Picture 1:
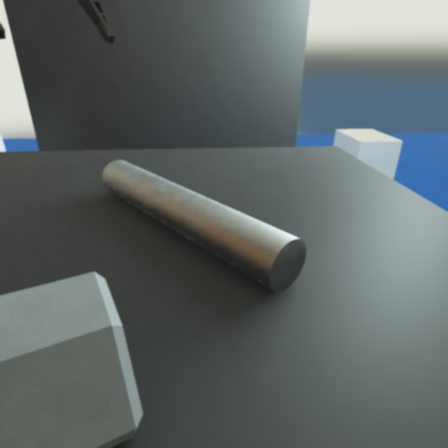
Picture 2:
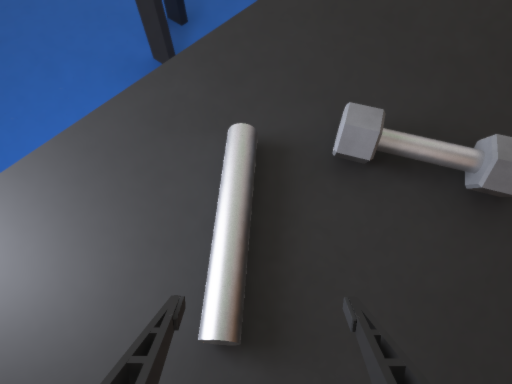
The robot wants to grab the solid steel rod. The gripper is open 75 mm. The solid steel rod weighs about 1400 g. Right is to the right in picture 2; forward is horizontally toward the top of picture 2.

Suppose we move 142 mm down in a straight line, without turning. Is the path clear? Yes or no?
No
